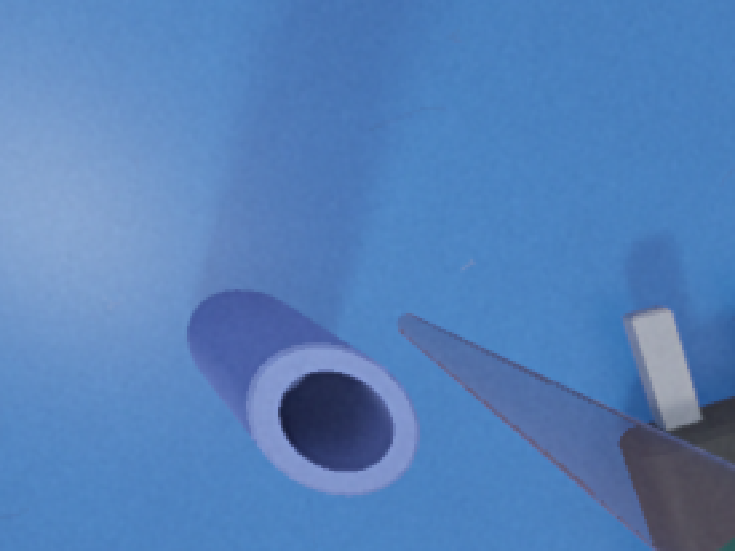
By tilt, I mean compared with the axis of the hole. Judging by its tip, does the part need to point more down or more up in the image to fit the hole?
down
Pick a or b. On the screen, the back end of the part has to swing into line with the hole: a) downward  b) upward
b
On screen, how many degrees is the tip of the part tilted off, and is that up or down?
11°, up
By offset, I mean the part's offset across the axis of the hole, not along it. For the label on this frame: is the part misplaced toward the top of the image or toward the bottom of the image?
Top
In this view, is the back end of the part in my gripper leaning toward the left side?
No
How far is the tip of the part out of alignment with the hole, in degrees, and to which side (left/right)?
9 degrees, left
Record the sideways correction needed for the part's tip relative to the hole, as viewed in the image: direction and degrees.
Right, 9°
